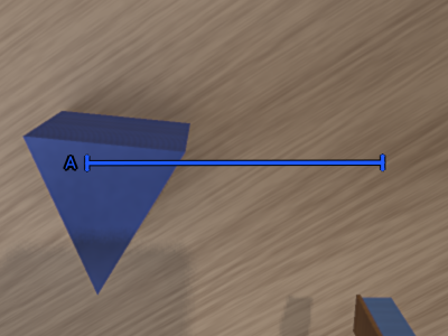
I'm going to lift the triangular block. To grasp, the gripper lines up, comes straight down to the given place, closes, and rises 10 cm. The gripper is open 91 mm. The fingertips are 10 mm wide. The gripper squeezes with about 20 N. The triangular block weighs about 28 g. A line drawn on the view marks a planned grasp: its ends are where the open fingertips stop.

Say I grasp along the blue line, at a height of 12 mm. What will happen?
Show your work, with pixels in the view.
Open fingertips: (87, 163) and (382, 162)
Way in: a finger hits the triangular block at (62, 170).
Answer: A finger hits the triangular block on the way in.
